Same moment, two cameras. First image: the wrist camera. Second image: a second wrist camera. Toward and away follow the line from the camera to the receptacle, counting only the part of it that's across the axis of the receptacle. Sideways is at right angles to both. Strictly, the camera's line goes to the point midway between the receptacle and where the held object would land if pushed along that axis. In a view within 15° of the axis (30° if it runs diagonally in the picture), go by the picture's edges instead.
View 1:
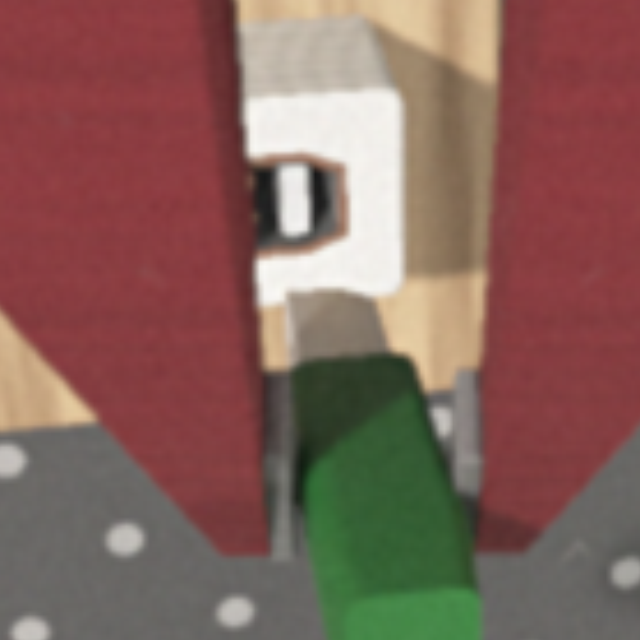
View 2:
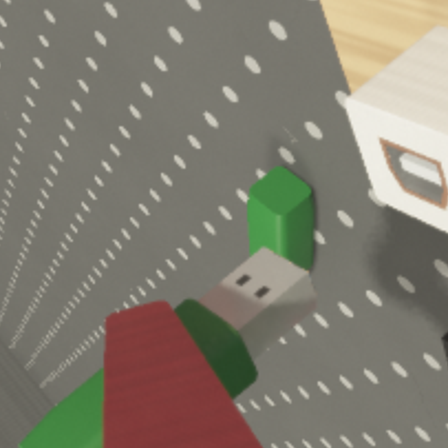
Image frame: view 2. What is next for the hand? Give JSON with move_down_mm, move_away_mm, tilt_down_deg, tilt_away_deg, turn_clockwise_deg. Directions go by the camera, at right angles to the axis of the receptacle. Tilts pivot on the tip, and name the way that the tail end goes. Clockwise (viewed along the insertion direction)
{"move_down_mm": -0.1, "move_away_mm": -0.1, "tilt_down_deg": 0, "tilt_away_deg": 0, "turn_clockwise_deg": 0}
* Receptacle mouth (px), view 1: x=296, y=204
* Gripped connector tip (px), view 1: x=330, y=329
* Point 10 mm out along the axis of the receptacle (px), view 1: x=310, y=259
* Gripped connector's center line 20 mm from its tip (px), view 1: x=367, y=469
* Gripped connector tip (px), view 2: x=294, y=278
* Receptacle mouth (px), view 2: x=416, y=175
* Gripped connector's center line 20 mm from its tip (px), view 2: x=176, y=375
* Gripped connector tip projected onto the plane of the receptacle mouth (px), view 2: x=416, y=175
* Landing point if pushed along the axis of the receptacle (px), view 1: x=297, y=204

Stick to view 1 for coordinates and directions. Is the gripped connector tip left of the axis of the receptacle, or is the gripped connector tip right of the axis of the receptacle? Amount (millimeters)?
0 mm
